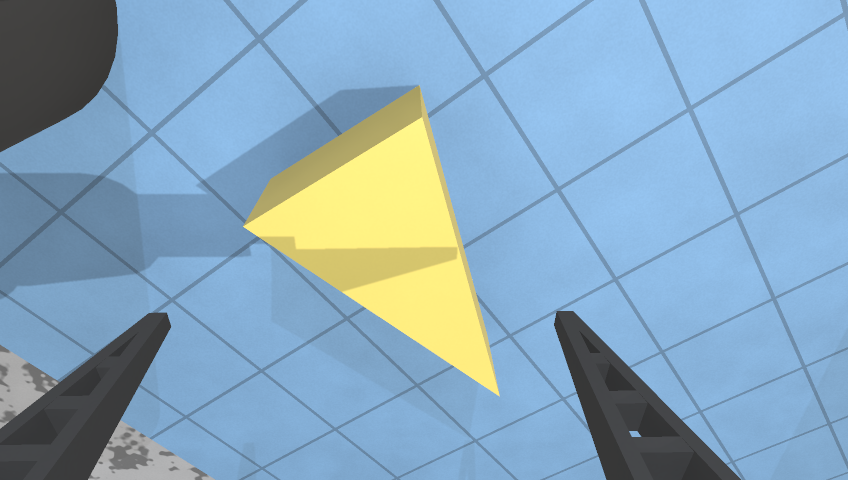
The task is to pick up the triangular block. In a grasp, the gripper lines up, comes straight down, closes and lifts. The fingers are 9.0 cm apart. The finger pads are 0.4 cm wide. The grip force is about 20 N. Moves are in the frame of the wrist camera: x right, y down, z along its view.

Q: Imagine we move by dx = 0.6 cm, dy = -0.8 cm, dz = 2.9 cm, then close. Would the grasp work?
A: No

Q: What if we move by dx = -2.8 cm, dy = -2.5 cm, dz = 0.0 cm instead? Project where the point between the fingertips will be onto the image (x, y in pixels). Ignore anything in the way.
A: (245, 210)

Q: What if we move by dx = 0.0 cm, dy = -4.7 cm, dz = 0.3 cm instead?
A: (366, 119)

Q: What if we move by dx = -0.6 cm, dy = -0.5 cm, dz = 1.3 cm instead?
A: (348, 290)

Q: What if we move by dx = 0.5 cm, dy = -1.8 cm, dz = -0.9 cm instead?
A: (383, 240)
